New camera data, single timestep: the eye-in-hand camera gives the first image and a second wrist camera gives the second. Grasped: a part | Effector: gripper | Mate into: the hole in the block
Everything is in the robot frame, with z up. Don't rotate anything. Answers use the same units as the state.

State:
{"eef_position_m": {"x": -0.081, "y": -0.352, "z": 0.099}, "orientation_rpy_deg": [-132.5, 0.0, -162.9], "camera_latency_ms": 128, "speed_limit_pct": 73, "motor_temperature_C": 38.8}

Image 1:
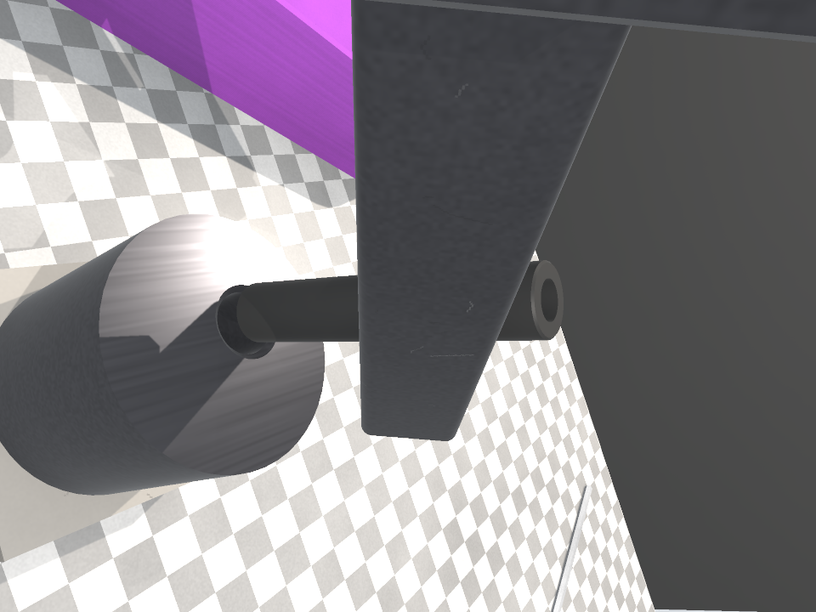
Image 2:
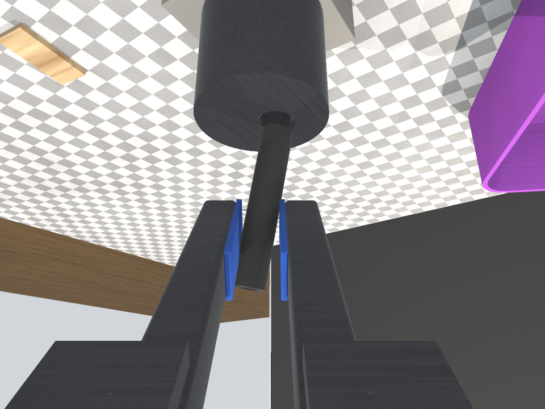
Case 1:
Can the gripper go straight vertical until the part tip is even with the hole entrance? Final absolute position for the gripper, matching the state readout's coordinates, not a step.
{"x": -0.081, "y": -0.352, "z": 0.095}
